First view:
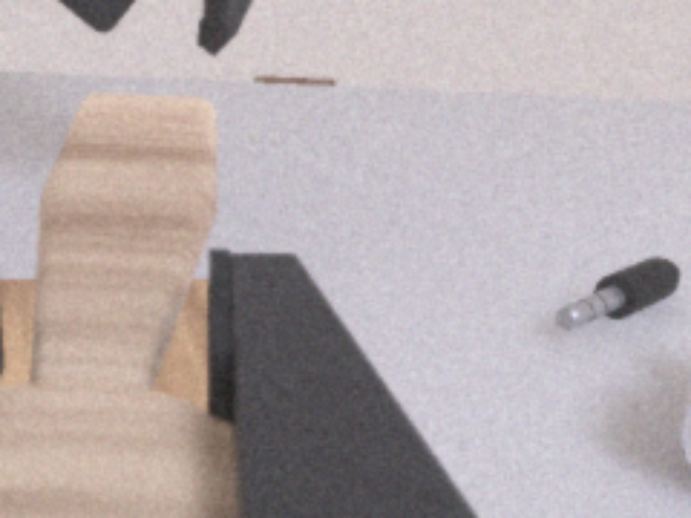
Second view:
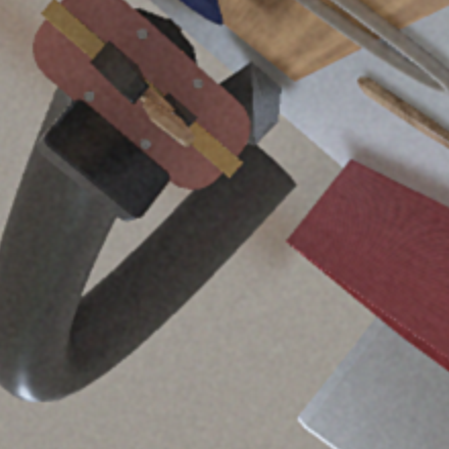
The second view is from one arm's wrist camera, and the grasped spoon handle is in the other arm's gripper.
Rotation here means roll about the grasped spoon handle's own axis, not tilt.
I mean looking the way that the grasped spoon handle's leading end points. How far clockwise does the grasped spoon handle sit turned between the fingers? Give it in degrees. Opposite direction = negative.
3

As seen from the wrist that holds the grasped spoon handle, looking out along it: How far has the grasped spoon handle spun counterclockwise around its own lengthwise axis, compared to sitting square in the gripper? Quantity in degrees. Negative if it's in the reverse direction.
-3
